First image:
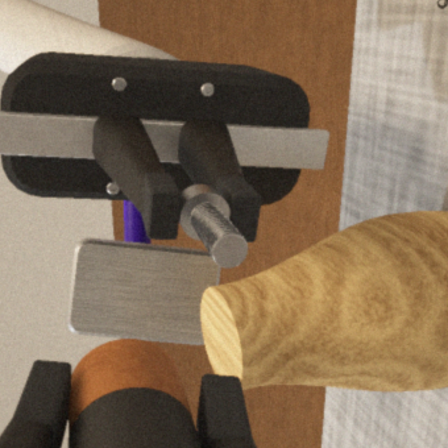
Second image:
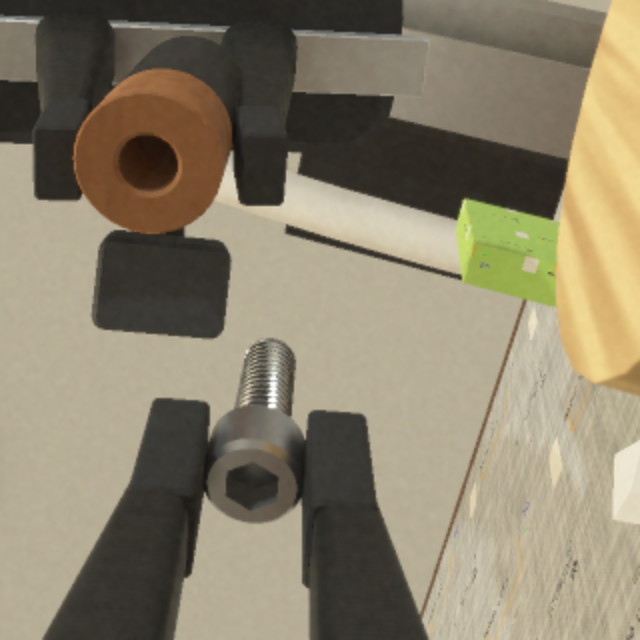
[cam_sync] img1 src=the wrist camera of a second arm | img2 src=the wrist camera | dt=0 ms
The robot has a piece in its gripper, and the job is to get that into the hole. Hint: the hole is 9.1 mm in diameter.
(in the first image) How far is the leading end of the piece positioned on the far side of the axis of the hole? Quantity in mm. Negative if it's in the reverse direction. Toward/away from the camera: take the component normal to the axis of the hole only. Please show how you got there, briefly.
The first image: tip at (230, 251), hole at (125, 385)
The second image: tip at (270, 359), hole at (147, 165)
Let g be the gap along the axis, d the offset away from the first image's camera, and s the offset to the right in the first image
s ≈ 29.3 mm
In the first image it looks 22.8 mm out along the axis: 0.6 g - 0.78 d + 0.16 s = 22.8
In the second image it looks 16.2 mm out along the axis: 0.37 g - 0.92 d - 0.09 s = 16.2
Solving: g = 7.5 mm, d = -17.5 mm
Answer: -17.5
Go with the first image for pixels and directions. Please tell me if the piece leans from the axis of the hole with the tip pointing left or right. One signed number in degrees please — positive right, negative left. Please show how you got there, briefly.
Tip at (230, 251)
20 mm back along its center line: (206, 218)
If it were straight, that would be at (208, 218)
The difference has a component of 2.2 px left
At about 4.16 px/mm, that's 2.2 / 4.16 = 0.5 mm
Its back end leans asin(0.5 / 20) = 1° that way, so its tip points right
Answer: 1
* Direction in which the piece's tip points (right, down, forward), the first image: [0.15, 0.32, -0.94]
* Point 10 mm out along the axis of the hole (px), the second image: (133, 187)
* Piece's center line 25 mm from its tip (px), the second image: (254, 467)
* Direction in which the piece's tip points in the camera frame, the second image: [0.09, -0.32, 0.94]
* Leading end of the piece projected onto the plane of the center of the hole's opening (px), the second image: (272, 335)
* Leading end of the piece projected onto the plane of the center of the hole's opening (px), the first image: (240, 266)
